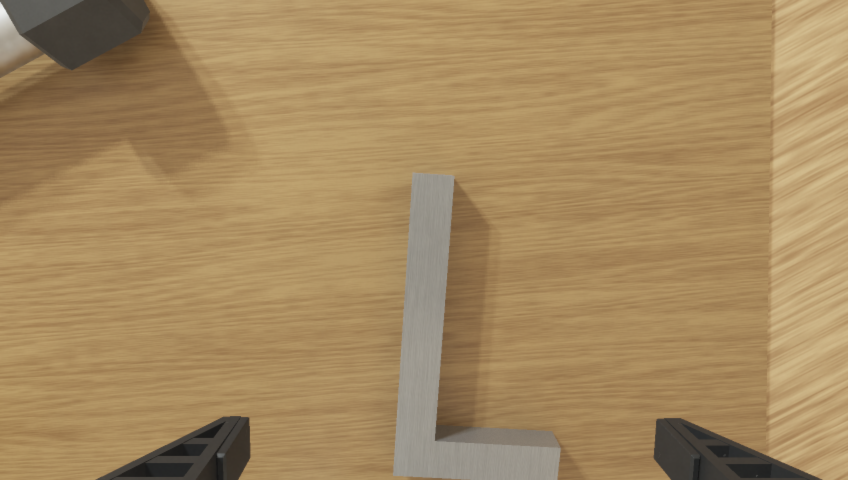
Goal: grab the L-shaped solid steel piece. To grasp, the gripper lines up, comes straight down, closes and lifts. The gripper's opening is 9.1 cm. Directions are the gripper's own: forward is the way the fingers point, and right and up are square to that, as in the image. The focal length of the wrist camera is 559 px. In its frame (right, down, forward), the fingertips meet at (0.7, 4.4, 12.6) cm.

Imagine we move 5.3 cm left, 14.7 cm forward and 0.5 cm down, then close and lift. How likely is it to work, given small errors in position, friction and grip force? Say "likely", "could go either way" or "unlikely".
unlikely

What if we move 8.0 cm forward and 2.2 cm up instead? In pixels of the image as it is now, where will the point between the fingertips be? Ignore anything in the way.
(439, 271)

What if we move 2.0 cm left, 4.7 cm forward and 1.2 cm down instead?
(377, 400)

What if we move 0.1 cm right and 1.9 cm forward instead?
(453, 401)
